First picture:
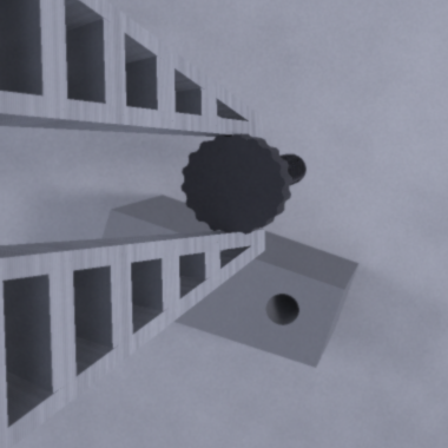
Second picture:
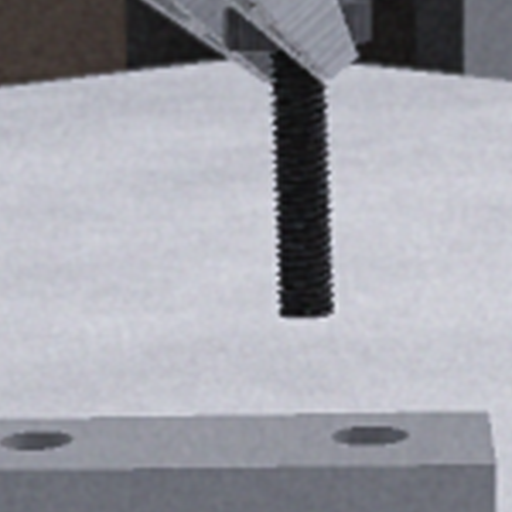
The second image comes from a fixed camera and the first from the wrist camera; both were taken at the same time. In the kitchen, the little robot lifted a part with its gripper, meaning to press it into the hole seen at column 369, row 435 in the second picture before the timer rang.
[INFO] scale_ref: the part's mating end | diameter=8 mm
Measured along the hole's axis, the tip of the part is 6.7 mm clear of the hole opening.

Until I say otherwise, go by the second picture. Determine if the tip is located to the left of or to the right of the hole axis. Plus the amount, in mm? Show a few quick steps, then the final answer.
Tip at [306, 314], hole at [369, 435]
Gap along the axis ≈ 6.7 mm
Pushed straight in, it lands at [307, 362]
Its miss has a component of 60.7 px left
Scale that way ≈ 7.89 px/mm
Offset = 60.7 / 7.89 = 7.7 mm
So: left, 7.7 mm
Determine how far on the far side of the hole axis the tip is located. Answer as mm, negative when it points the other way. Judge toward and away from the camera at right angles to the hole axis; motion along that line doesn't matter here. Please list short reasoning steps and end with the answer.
The second picture: tip at [306, 314], hole at [369, 435]
The first picture: tip at [291, 168], hole at [282, 309]
Let g be the gap along the axis, d the offset away from the second picture's camera, and s the offset to the right in the second picture
s ≈ -7.7 mm
In the second picture it looks 16.8 mm out along the axis: 0.97 g + 0.26 d = 16.8
In the first picture it looks -29.3 mm out along the axis: 0.41 g - 0.86 d - 0.31 s = -29.3
Solving: g = 6.6 mm, d = 40.0 mm
So: 40.0
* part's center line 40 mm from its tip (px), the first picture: [236, 184]
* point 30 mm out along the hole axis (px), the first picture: [247, 353]
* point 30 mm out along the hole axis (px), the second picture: [366, 189]
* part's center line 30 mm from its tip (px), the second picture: [299, 93]
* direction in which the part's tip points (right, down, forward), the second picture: [0.08, 0.97, 0.25]
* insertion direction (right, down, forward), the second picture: [0.07, 0.96, 0.26]
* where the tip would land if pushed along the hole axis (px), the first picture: [298, 166]
